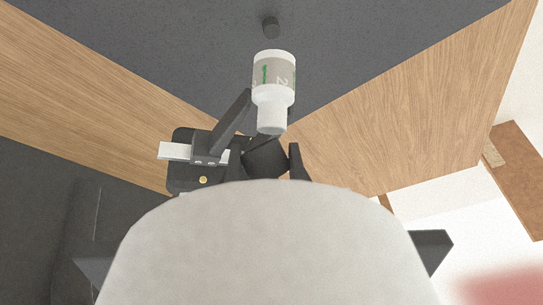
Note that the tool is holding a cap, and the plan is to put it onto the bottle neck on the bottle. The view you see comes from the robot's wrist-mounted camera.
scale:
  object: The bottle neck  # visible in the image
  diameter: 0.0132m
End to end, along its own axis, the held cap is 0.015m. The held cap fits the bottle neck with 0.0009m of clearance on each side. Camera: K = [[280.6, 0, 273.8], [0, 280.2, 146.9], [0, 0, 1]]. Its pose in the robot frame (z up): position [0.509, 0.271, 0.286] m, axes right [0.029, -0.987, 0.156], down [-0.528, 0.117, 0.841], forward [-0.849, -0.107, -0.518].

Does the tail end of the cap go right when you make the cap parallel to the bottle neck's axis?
No
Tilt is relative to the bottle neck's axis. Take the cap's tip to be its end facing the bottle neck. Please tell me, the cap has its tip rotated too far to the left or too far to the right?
Too far to the left.
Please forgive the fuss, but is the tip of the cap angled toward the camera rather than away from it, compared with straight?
Yes
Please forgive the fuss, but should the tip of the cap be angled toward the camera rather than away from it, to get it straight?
No
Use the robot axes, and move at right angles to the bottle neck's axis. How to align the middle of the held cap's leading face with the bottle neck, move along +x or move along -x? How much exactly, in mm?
+x, 1.9 mm
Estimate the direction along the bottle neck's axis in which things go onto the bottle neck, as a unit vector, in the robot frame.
[0.32, -0.18, -0.93]
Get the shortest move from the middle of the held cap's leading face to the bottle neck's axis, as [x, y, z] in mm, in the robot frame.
[1.9, -5.6, 1.7]
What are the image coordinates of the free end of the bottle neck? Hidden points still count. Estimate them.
(271, 130)
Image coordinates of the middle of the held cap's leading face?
(257, 146)
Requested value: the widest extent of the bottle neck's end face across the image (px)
30 px
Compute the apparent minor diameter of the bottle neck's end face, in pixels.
9 px
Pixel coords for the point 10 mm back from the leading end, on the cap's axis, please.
(267, 166)
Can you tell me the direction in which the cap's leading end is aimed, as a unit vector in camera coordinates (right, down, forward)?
[-0.45, -0.89, -0.09]
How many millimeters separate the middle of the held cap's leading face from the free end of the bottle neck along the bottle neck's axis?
7.1 mm
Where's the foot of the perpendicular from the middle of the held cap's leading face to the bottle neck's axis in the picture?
(270, 146)
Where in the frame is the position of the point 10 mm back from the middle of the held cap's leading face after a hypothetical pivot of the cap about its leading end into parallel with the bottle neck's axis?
(256, 169)
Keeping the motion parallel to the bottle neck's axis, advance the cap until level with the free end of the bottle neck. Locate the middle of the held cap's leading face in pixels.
(258, 131)
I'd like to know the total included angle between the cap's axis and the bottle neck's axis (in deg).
34°
